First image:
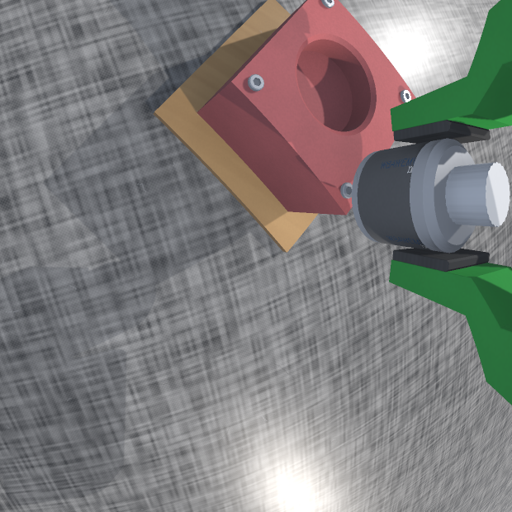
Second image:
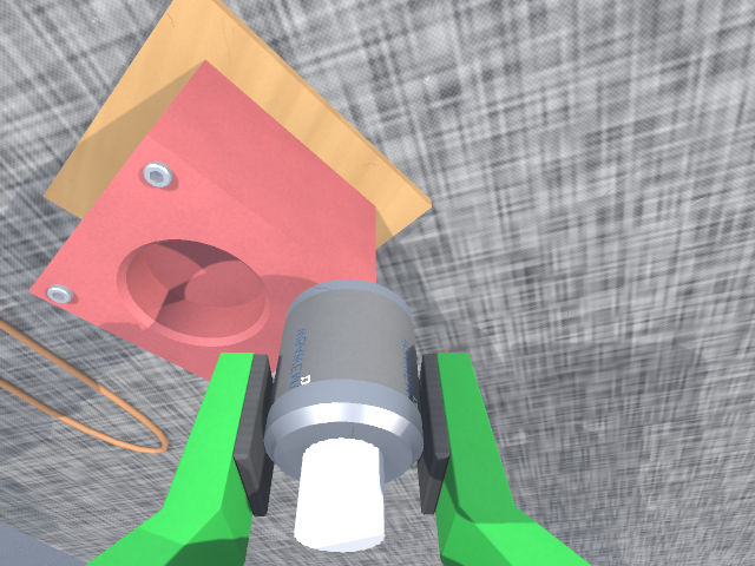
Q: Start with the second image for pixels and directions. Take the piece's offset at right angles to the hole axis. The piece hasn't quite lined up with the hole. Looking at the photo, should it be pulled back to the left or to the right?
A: It should be pulled back to the left.

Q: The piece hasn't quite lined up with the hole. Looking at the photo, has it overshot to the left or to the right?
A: It has overshot to the right.

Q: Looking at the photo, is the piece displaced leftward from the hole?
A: No

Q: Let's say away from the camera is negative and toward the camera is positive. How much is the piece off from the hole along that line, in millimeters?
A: +15.0 mm
